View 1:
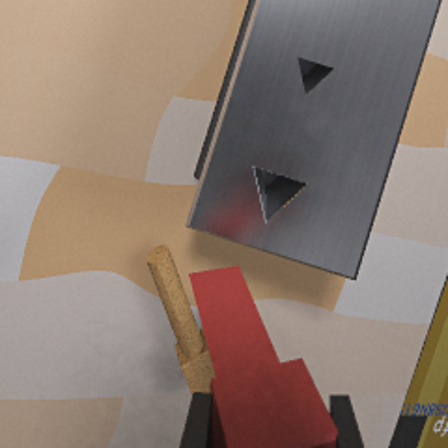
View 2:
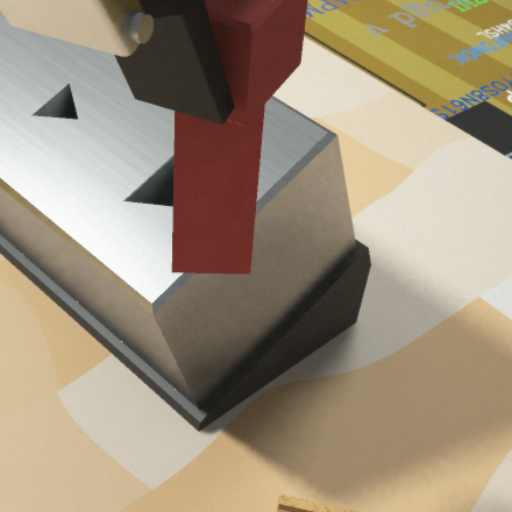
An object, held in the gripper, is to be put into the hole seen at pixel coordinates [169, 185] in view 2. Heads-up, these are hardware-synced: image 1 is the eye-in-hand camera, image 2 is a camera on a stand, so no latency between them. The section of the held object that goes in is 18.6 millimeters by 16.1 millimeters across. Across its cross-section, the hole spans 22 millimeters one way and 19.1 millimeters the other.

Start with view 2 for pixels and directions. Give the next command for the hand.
Tilt the object's back end 16 deg to the left and 8 deg nearer to the camera, pivoting on its leading end. Roll it 16 deg clockwise, as seen from its back end. Move the object 3 mm to the left and 36 mm further from the camera. Then slide it straight in.
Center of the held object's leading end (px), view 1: (213, 283)
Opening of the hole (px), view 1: (275, 191)
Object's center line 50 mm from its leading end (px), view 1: (252, 400)
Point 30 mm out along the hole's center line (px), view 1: (278, 225)
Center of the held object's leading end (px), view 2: (210, 257)
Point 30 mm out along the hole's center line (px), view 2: (142, 116)
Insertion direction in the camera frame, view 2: [0.22, 0.59, 0.77]
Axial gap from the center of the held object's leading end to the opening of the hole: 14 mm
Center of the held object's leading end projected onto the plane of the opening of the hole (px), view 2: (221, 286)
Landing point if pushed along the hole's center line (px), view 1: (216, 263)
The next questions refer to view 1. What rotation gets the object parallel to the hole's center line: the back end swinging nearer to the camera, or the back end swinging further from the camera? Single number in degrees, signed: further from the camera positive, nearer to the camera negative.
-5
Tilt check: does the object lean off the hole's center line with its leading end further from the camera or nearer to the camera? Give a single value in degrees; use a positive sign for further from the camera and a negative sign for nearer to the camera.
-5
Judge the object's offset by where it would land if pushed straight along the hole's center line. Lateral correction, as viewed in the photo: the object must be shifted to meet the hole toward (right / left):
Right
